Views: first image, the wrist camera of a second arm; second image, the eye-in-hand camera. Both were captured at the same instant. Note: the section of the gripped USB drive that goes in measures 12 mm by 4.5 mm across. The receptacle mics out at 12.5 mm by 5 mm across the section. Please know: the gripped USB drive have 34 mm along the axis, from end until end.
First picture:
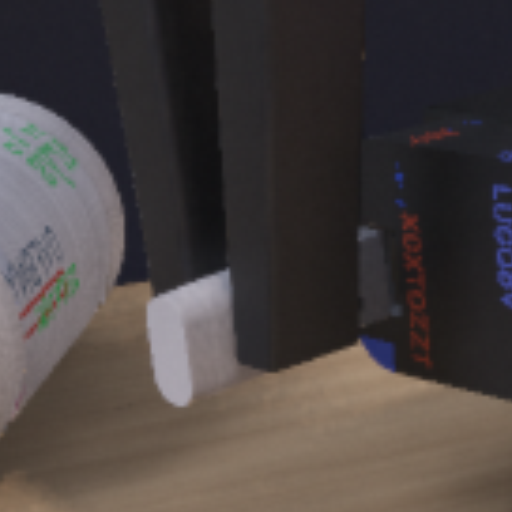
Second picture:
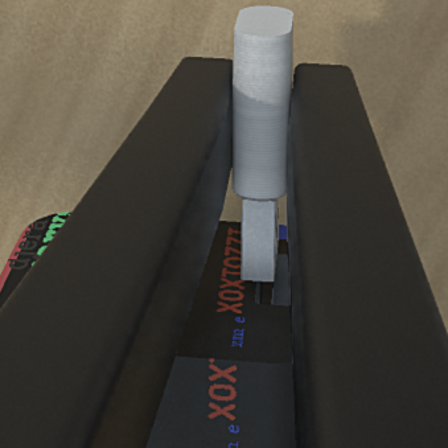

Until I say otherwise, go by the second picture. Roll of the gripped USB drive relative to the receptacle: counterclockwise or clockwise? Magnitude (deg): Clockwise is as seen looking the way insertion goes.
Clockwise, 1°
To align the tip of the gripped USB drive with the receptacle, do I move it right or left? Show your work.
Leading end at (260, 259), receptacle at (274, 278)
Gap along the axis ≈ 3.5 mm
Pushed straight in, it lands at (259, 281)
Its miss has a component of 14.9 px left
Scale that way ≈ 7.19 px/mm
Offset = 14.9 / 7.19 = 2.1 mm
Answer: Right
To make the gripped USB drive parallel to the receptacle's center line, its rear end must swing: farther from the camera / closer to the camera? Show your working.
If it were straight, the gripped USB drive would be seen about 58° from end-on
It's seen about 61° from end-on
Its rear end leans 61 - 58 = 3° farther from the camera, so its leading end points closer to the camera
Answer: Closer
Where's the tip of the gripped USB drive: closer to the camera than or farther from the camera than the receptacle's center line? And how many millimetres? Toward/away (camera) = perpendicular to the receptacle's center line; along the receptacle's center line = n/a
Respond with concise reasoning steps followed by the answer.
The second picture: leading end at (260, 259), receptacle at (274, 278)
The first picture: leading end at (376, 271), receptacle at (386, 270)
Let g be the gap along the axis, d the offset away from the second picture's camera, and s the offset to the right in the second picture
s ≈ -2.1 mm
In the second picture it looks 2.3 mm out along the axis: 0.84 g + 0.54 d = 2.3
In the first picture it looks -0.4 mm across the axis (down is positive): 0.95 d - 0.32 s = -0.4
Solving: g = 3.5 mm, d = -1.1 mm
Answer: Closer, 1.1 mm
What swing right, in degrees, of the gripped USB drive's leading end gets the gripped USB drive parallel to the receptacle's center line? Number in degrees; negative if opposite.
-1
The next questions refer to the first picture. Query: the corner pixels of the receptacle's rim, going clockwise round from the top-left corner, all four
(370, 224), (394, 228), (402, 317), (377, 311)
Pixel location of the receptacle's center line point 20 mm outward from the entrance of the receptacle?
(269, 307)
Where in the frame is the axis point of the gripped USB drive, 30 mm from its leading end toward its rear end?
(197, 341)
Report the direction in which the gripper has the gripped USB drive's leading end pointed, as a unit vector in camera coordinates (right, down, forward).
[0.62, -0.25, 0.74]
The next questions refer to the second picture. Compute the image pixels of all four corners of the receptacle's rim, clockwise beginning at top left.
(259, 252), (293, 255), (291, 306), (254, 303)
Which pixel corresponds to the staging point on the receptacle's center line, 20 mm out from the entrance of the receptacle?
(279, 147)
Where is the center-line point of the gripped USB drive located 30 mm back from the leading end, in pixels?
(263, 52)
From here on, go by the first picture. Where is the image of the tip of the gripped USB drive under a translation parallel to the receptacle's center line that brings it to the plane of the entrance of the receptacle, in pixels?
(395, 264)
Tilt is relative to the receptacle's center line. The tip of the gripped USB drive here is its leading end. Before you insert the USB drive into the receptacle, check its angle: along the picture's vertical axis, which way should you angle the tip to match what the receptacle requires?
Down
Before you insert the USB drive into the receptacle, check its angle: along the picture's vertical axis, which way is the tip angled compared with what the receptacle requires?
Up
